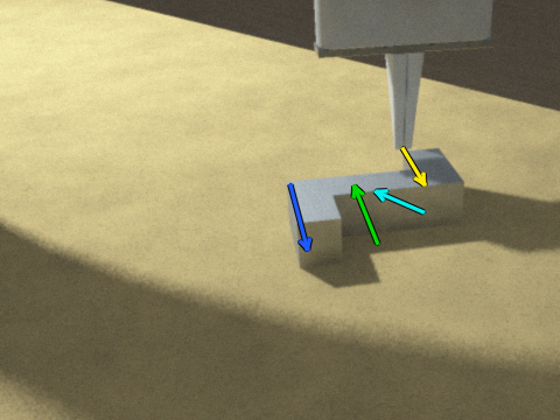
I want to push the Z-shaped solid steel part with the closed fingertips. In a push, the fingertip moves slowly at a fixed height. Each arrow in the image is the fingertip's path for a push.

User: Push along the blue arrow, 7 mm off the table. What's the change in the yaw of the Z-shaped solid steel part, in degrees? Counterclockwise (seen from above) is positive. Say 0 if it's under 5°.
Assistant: 35
